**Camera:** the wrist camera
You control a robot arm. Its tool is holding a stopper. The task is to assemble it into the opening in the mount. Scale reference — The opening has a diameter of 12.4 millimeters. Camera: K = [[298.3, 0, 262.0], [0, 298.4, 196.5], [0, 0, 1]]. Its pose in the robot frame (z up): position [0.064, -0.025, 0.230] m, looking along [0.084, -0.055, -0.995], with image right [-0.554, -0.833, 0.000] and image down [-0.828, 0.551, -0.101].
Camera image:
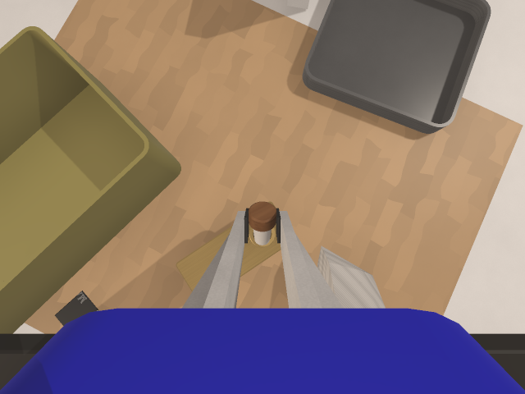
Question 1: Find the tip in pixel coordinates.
(262, 238)
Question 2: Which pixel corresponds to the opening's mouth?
(262, 234)
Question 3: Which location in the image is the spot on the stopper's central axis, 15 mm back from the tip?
(262, 224)
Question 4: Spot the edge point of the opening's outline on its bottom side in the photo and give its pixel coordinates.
(262, 243)
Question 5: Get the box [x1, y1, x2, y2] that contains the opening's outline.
[253, 224, 271, 243]
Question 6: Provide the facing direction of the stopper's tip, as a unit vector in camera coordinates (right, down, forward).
[-0.01, 0.70, 0.72]
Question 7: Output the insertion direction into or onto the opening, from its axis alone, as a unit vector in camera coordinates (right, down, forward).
[0.00, 0.10, 0.99]
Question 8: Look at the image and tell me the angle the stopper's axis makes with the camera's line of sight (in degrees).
36
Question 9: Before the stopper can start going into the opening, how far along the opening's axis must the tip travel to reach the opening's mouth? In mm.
Hard to tell from nearly end-on: roughly 0 to 15 mm. A look from the side would help.
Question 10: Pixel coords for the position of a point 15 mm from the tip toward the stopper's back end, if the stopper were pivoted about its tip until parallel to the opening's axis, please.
(262, 239)
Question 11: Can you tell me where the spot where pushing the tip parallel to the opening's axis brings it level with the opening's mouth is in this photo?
(262, 238)
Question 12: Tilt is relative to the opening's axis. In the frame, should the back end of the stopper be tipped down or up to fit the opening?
down
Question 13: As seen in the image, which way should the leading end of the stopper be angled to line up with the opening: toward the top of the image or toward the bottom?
top
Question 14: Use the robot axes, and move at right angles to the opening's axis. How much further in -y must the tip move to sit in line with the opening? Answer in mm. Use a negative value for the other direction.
2
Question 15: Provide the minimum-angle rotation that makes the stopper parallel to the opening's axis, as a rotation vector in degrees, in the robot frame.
[-22, -32, 0]
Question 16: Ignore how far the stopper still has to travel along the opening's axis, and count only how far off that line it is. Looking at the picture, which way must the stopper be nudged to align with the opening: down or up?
Up
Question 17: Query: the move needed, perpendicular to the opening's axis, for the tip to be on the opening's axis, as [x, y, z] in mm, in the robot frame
[2.5, -1.8, 0.0]
